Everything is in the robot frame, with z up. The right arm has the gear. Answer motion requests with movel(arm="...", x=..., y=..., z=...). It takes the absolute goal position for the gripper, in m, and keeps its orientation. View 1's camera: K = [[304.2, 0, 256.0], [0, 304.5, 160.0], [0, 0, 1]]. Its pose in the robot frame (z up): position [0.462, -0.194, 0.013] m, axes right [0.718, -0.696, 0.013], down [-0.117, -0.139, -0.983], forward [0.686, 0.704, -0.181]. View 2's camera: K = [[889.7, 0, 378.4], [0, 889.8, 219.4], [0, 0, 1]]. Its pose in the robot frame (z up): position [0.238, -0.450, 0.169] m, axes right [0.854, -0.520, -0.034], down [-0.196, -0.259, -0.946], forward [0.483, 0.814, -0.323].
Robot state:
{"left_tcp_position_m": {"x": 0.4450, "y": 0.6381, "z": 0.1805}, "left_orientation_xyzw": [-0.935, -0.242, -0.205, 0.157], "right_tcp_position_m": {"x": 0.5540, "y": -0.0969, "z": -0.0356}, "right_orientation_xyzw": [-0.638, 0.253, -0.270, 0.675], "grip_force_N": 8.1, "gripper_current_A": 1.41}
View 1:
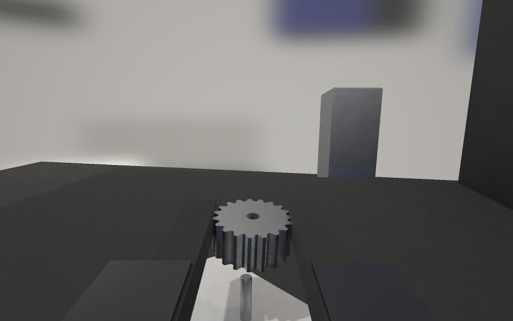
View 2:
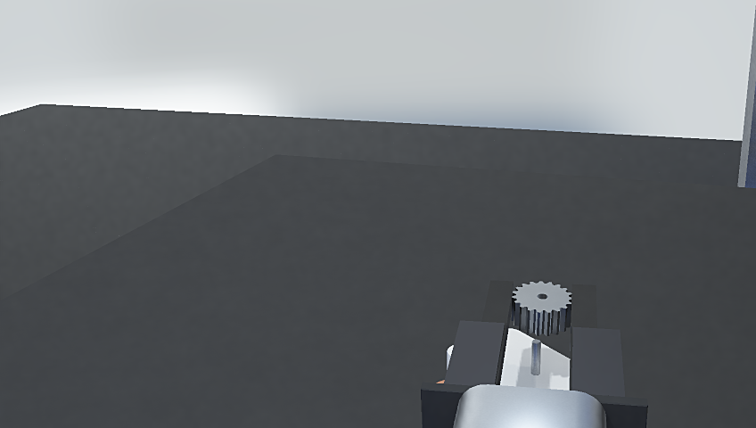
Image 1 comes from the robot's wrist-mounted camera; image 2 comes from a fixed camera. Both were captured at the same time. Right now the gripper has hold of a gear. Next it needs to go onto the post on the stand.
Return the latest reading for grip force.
8.1 N

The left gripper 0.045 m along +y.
movel(arm="left", x=0.4450, y=0.6831, z=0.1805)
